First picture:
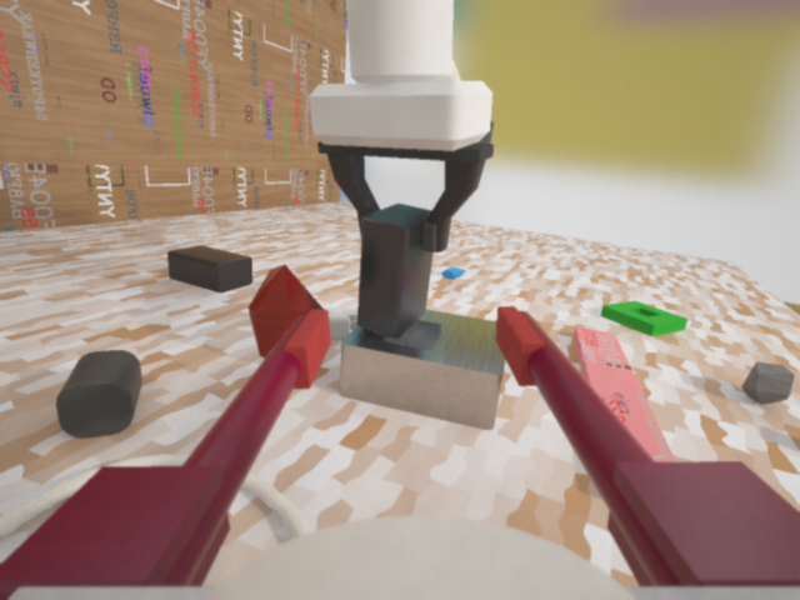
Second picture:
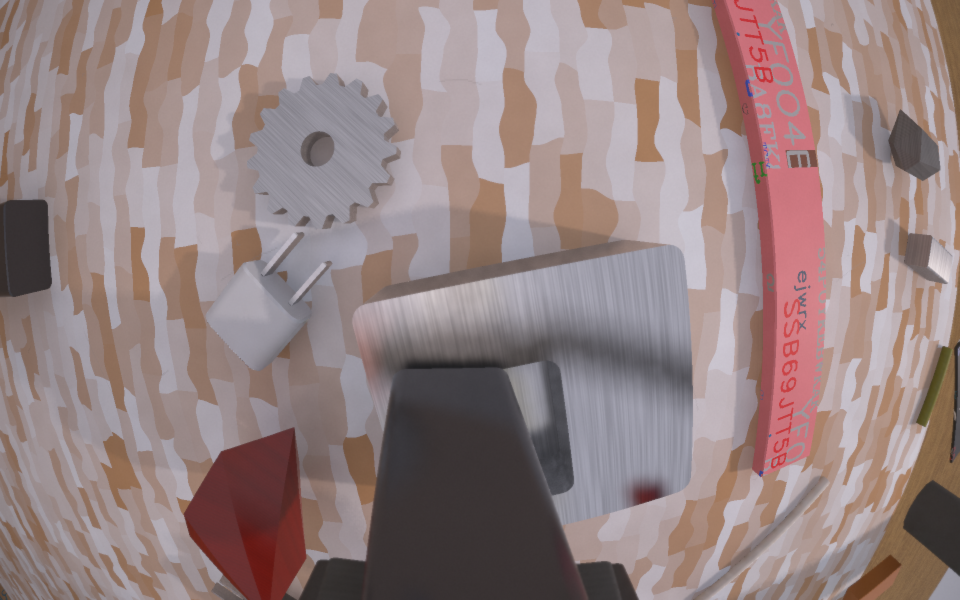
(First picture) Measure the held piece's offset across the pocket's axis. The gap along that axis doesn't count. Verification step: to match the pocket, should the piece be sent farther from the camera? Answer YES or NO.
NO
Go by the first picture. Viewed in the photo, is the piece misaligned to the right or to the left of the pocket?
Left
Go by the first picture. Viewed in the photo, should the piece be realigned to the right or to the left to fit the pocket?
Right
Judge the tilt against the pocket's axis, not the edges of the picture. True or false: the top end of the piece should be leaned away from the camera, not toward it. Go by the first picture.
True
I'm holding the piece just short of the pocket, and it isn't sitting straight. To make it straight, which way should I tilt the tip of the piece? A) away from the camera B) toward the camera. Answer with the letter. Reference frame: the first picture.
B
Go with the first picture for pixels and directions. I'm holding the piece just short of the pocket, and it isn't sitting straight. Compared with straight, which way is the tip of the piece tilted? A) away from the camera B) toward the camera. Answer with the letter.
A
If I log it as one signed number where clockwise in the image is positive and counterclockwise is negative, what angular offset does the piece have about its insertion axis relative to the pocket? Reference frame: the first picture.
12°
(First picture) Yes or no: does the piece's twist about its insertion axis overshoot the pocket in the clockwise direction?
Yes
